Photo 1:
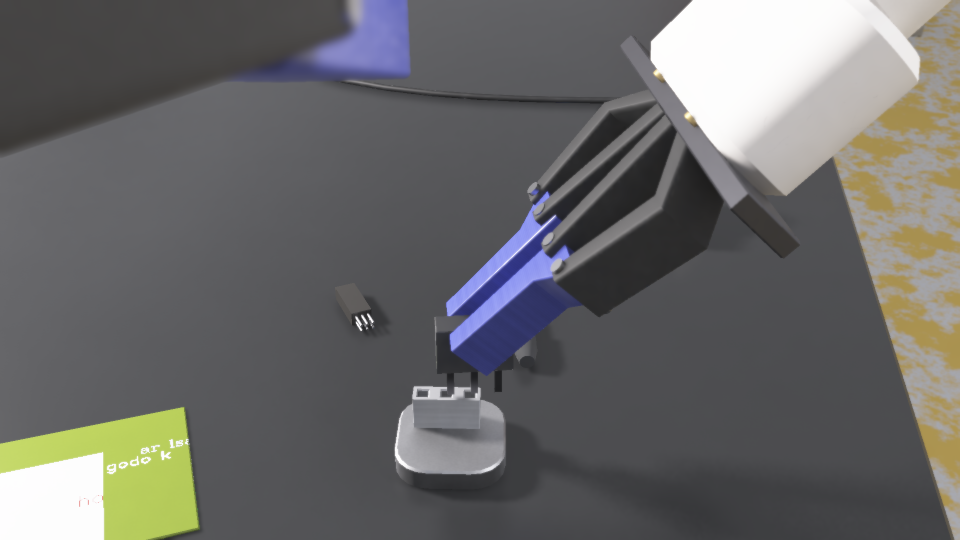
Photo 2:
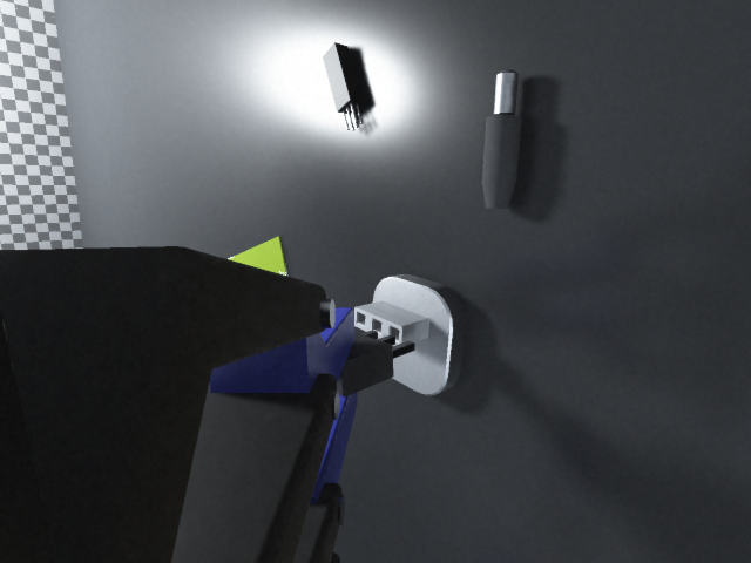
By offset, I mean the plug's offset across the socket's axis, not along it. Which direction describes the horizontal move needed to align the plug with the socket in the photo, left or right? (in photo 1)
Left
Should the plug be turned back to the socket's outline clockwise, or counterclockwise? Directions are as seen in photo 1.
clockwise
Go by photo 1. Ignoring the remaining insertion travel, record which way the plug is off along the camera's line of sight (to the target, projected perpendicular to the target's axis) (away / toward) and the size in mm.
Toward, 1.4 mm
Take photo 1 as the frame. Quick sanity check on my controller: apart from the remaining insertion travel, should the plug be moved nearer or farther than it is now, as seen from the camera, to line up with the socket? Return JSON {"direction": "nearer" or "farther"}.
{"direction": "farther"}
